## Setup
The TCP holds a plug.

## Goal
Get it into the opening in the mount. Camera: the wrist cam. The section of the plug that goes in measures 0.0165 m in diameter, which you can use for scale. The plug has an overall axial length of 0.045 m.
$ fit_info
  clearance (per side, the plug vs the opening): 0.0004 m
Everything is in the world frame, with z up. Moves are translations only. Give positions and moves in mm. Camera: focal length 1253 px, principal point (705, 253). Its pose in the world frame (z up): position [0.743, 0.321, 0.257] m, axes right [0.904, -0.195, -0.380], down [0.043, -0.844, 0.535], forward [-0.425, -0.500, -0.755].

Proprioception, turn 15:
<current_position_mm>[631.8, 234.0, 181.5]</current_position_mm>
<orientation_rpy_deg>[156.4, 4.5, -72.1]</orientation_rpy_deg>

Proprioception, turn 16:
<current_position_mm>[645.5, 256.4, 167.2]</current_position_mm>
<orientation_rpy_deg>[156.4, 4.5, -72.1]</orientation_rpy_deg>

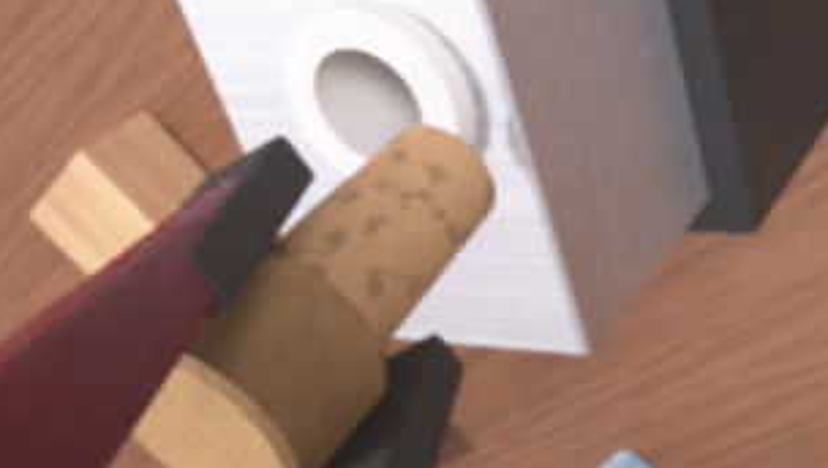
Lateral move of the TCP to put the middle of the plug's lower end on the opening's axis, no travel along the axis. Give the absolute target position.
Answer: [629.1, 261.2, 167.2]
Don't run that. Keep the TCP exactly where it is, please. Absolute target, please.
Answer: [645.5, 256.4, 167.2]
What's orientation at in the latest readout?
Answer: [156.4, 4.5, -72.1]
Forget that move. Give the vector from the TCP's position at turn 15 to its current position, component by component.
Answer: [13.7, 22.4, -14.3]
